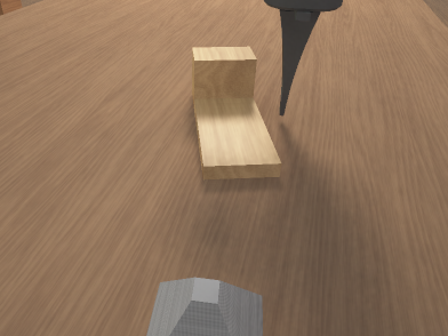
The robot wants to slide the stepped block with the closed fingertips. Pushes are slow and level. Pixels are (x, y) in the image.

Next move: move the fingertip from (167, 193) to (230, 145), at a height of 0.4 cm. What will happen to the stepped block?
It slides, and turns counterclockwise by about 20° (seen from above).
